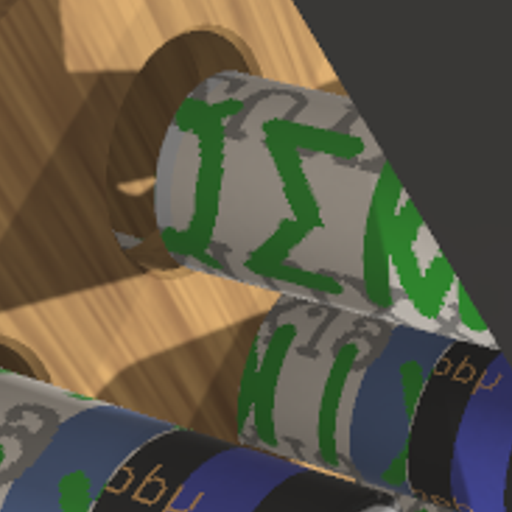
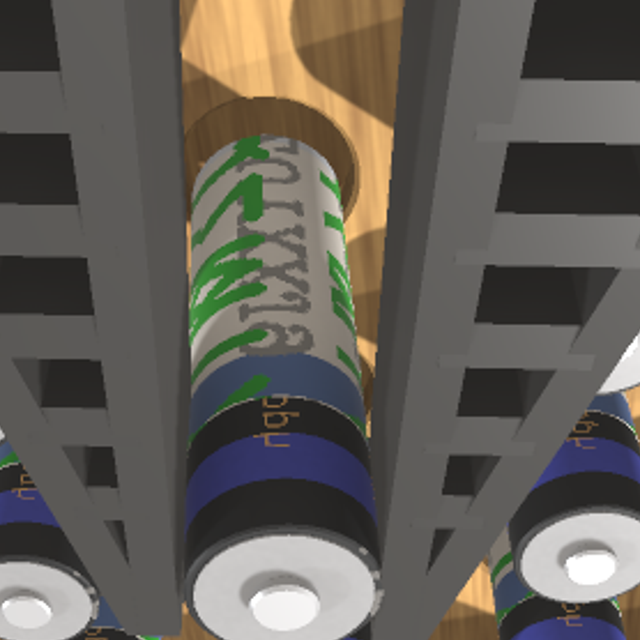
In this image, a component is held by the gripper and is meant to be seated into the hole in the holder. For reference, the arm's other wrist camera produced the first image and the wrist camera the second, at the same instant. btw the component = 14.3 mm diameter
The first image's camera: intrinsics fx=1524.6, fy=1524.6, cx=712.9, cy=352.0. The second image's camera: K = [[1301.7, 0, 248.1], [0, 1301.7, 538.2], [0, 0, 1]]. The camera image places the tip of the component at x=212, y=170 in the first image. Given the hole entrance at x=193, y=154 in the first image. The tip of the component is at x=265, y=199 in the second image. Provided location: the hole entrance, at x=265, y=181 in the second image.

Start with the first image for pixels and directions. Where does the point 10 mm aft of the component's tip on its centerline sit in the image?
x=338, y=201
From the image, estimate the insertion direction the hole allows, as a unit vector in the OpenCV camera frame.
[-0.93, -0.26, 0.24]
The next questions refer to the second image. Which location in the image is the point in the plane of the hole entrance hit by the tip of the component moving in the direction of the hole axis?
x=266, y=192
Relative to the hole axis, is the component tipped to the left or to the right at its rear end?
Right
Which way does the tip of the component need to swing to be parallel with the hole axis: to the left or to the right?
Right
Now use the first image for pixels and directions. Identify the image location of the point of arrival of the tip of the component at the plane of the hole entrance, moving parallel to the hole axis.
x=198, y=166
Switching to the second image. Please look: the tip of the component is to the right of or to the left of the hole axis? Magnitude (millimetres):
0.0 mm
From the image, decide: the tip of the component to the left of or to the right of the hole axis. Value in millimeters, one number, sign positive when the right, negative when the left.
0.0
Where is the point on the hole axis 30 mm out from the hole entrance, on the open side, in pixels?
x=263, y=386
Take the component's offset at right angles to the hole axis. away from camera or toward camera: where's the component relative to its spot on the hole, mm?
away from camera, 1.2 mm
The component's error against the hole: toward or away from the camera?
Away
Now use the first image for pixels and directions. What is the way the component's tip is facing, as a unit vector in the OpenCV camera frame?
[-0.95, -0.24, 0.22]
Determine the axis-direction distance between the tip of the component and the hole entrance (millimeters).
1.2
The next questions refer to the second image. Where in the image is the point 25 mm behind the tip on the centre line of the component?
x=273, y=367
